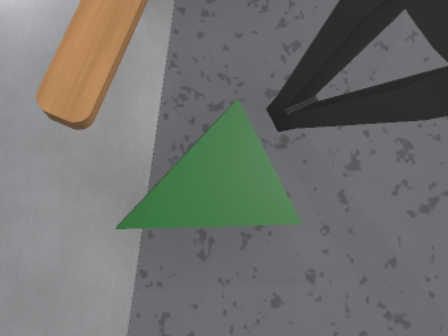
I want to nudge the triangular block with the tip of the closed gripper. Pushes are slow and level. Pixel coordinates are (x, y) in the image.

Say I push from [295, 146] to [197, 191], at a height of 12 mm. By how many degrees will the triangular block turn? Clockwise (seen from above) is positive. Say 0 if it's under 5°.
0

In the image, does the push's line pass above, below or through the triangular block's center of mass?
Through it

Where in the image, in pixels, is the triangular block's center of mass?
[212, 184]

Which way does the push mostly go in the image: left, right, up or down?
left
